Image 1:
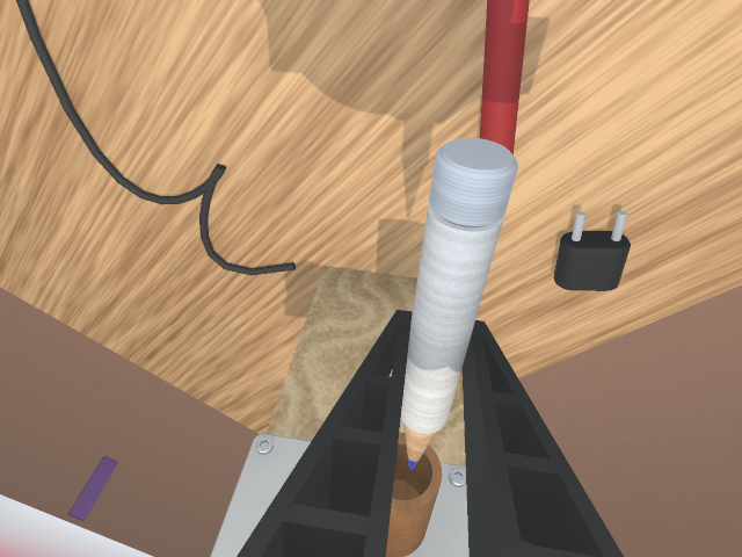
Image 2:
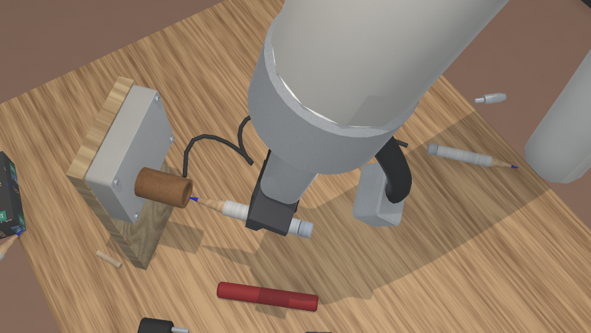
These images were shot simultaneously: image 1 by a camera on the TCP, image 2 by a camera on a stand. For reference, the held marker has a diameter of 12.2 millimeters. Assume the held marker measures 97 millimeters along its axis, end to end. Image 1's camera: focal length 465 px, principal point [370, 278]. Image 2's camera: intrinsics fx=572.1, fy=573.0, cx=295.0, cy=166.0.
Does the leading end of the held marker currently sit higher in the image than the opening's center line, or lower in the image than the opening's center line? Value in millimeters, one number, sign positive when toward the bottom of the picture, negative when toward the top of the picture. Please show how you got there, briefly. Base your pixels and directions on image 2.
Leading end at [189, 197], opening at [186, 194]
Gap along the axis ≈ 3.1 mm
Pushed straight in, it lands at [185, 196]
Its miss has a component of 2.7 px toward the bottom of the picture
Scale that way ≈ 1.31 px/mm
Offset = 2.7 / 1.31 = 2.1 mm
=> +2.1
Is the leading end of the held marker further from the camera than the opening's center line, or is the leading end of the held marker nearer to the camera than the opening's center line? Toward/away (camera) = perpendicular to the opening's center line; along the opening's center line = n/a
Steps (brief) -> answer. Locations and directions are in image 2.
Image 2: leading end at [189, 197], opening at [186, 194]
Image 1: leading end at [411, 467], opening at [401, 468]
Let g be the gap along the axis, d the offset away from image 2's camera, and s the offset downward in image 2
s ≈ 2.1 mm
In image 2 it looks 2.5 mm out along the axis: 0.96 g + 0.29 d = 2.5
In image 1 it looks 0.9 mm out along the axis: 0.45 g + 0.81 d + 0.39 s = 0.9
Solving: g = 3.1 mm, d = -1.6 mm
=> Nearer
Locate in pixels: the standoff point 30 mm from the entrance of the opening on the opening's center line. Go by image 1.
[411, 412]
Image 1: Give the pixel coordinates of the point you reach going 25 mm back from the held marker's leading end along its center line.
[421, 420]
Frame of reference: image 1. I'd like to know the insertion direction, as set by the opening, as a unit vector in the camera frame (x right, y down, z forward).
[-0.04, 0.74, 0.67]
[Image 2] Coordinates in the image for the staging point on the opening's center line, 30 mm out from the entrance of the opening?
[223, 204]
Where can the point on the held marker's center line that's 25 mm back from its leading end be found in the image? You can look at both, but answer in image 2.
[220, 206]
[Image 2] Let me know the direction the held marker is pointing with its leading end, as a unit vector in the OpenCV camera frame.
[-0.96, -0.25, 0.13]
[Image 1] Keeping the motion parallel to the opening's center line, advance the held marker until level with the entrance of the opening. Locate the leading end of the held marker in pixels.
[410, 472]
